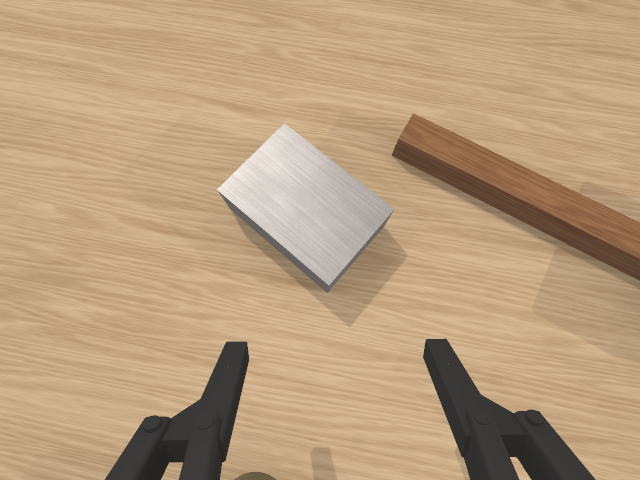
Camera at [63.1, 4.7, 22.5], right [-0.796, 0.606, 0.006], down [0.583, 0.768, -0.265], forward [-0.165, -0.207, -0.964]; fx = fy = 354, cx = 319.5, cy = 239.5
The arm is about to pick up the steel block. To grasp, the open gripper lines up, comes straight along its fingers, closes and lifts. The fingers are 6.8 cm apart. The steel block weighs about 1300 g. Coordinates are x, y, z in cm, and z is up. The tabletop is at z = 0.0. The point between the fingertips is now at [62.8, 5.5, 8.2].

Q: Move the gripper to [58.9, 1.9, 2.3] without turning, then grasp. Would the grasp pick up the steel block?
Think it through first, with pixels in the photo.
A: Open fingertips: [286, 254] and [402, 252]
Their height above the table: 2.3 cm
Way in: a finger hits the steel block at [285, 249].
Answer: No

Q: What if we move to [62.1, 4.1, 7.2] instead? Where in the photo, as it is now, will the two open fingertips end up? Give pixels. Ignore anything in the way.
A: [246, 313] and [406, 311]

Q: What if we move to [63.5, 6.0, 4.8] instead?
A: [255, 367] and [399, 365]

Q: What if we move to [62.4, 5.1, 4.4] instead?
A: [264, 337] and [402, 335]
